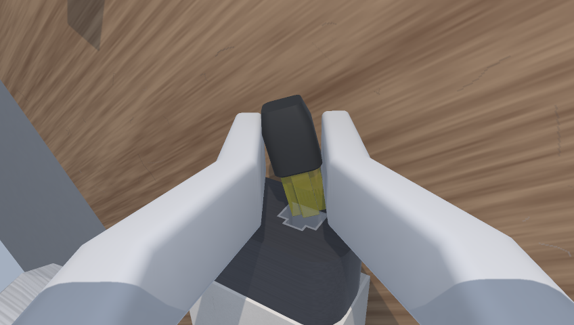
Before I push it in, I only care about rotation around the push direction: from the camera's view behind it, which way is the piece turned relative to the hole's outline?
Counterclockwise
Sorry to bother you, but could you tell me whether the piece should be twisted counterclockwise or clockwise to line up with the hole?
Clockwise
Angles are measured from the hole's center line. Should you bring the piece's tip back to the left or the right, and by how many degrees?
The left, 14°
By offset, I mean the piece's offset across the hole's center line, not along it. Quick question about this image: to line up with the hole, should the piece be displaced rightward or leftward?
It should be displaced leftward.
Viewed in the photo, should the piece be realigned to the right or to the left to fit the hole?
Left
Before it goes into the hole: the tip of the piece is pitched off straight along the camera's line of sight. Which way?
Toward the lens
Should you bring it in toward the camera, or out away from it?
In toward the camera
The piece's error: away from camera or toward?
Away from the camera.
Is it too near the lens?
No
